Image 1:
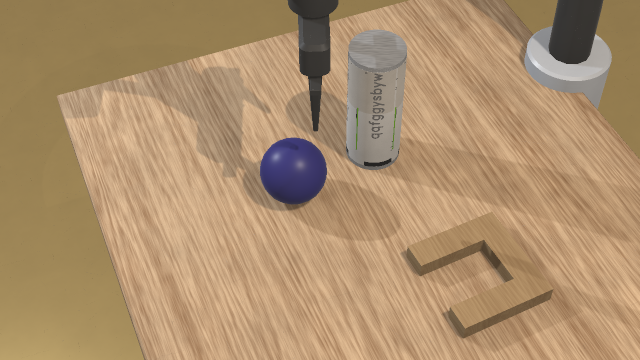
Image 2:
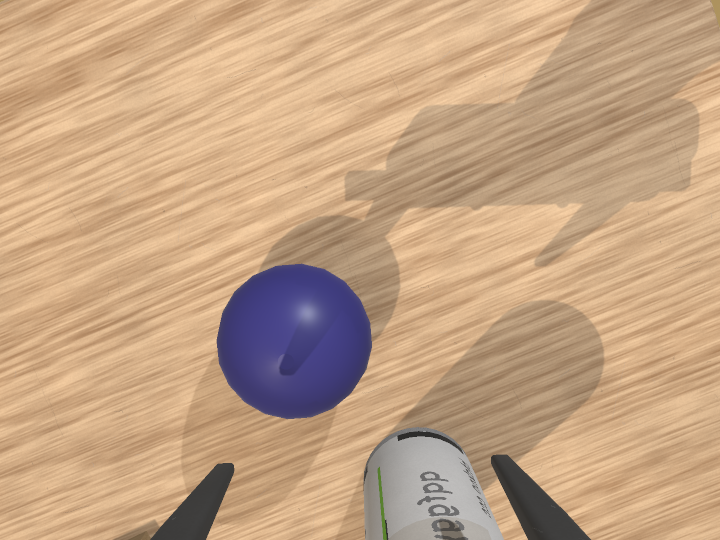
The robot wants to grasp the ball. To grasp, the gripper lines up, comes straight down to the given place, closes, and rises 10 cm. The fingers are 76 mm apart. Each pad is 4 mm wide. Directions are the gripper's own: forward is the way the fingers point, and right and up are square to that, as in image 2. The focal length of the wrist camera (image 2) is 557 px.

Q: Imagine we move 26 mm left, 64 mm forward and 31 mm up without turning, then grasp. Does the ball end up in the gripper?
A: Yes.

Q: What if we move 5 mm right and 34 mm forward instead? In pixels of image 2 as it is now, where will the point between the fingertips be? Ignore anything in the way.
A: [376, 419]

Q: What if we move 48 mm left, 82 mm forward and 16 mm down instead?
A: [253, 415]
